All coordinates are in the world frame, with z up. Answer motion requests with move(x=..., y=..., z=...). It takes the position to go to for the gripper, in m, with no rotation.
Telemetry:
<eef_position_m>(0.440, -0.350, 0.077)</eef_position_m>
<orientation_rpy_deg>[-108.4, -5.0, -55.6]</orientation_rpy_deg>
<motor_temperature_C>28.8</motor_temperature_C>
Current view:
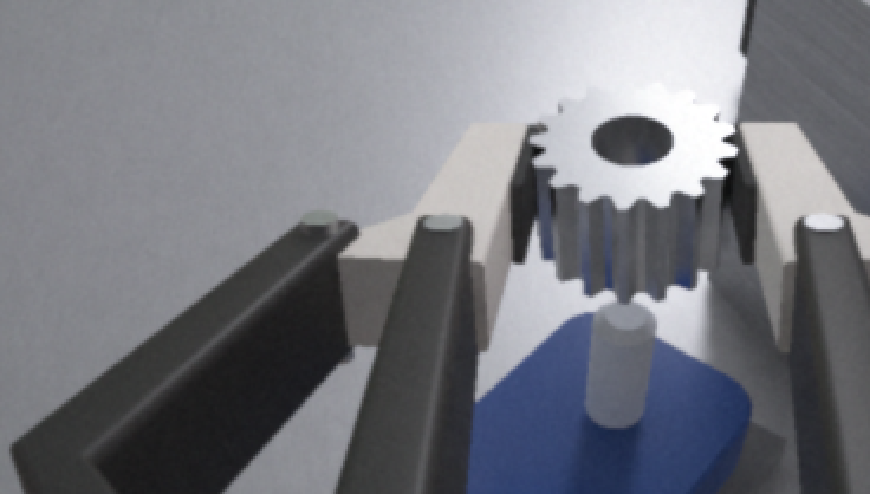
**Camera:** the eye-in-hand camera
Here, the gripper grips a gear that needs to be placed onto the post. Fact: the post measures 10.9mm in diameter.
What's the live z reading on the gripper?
0.077
